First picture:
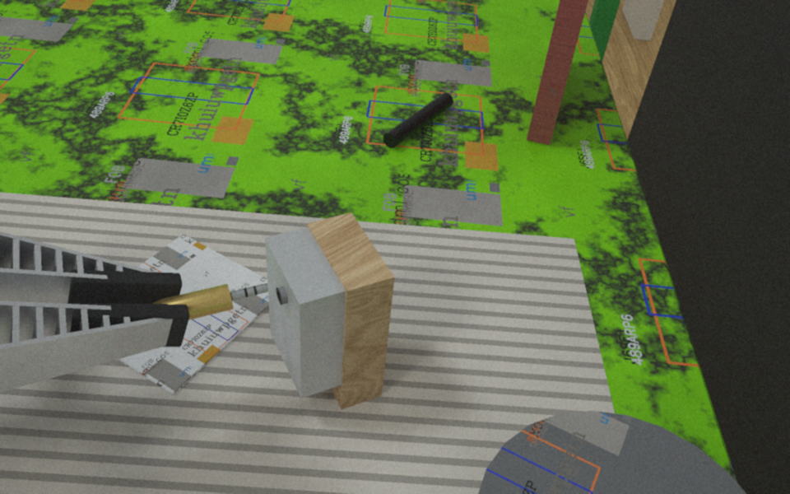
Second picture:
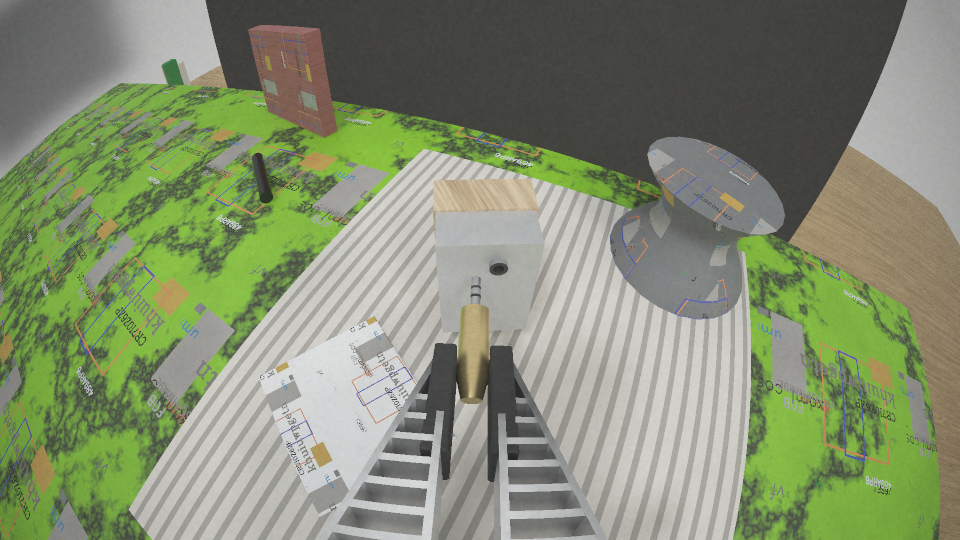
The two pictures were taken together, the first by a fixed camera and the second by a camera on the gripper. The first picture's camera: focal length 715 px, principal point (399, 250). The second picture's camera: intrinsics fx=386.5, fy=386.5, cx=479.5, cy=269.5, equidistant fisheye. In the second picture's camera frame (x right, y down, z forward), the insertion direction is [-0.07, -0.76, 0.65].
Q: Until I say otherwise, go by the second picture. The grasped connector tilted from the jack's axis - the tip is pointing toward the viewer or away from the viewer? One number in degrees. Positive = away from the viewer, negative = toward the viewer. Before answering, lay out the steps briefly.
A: If it were straight, the grasped connector would be seen about 51° from end-on
It's seen about 53° from end-on
Its rear end leans 53 - 51 = 2° away from the viewer, so its tip points toward the viewer
=> -2

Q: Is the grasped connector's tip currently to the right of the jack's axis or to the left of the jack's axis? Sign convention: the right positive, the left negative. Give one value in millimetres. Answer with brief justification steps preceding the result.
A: Tip at (476, 278), jack at (498, 269)
Gap along the axis ≈ 1.9 mm
Pushed straight in, it lands at (476, 273)
Its miss has a component of 23.0 px to the left
Scale that way ≈ 2.82 px/mm
Offset = 23.0 / 2.82 = 8.2 mm
=> -8.2

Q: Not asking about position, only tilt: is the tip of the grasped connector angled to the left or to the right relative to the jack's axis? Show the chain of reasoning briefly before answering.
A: Tip at (476, 278)
30 mm back along its center line: (473, 355)
If it were straight, that would be at (482, 353)
The difference has a component of 9.6 px to the left
At about 3.24 px/mm, that's 9.6 / 3.24 = 3.0 mm
Its rear end leans asin(3.0 / 30) = 6° that way, so its tip points to the right
=> Right

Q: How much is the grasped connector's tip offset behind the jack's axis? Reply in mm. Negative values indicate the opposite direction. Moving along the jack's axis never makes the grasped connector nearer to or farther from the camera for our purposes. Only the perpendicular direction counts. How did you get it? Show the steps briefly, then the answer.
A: The second picture: tip at (476, 278), jack at (498, 269)
The first picture: tip at (267, 287), jack at (279, 296)
Let g be the gap along the axis, d the offset away from the second picture's camera, and s the offset to the right in the second picture
s ≈ -8.2 mm
In the second picture it looks 2.1 mm out along the axis: 0.76 g + 0.65 d + 0.03 s = 2.1
In the first picture it looks -4.4 mm across the axis (down is positive): 0.76 d + 0.65 s = -4.4
Solving: g = 2.0 mm, d = 1.2 mm
=> 1.2
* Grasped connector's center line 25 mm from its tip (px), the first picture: (200, 303)
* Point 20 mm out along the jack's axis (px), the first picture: (225, 311)
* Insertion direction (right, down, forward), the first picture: [0.89, -0.24, 0.38]
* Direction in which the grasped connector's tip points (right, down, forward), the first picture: [0.93, -0.22, 0.28]
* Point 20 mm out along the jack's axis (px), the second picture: (504, 316)
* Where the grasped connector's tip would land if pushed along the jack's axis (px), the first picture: (272, 286)

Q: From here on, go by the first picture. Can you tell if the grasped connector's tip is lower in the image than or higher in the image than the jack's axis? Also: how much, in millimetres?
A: Higher, 4.3 mm

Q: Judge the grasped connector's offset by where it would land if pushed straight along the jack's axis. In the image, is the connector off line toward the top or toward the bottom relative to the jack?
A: Toward the top
